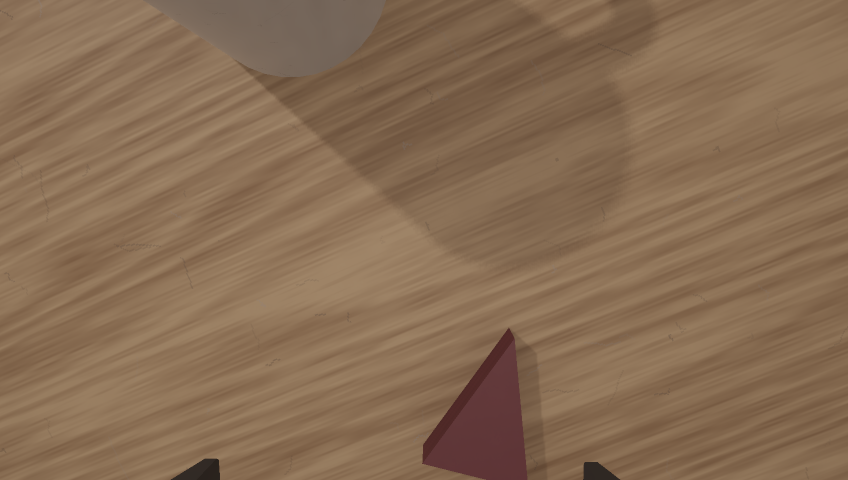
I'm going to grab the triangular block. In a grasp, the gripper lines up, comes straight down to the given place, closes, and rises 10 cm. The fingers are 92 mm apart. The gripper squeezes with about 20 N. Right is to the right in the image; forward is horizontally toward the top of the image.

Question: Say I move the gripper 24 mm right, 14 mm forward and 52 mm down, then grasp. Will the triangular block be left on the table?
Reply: No

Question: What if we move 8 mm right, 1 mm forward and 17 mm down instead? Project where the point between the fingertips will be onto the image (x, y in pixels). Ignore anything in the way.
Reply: [430, 432]

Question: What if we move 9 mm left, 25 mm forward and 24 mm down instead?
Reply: [375, 344]

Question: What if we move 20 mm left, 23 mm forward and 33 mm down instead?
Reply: [347, 338]

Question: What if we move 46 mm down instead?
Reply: [410, 391]

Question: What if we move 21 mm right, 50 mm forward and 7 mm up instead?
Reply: [491, 285]

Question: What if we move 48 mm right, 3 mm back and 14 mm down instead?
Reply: [574, 455]

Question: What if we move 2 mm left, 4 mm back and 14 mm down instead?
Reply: [395, 452]
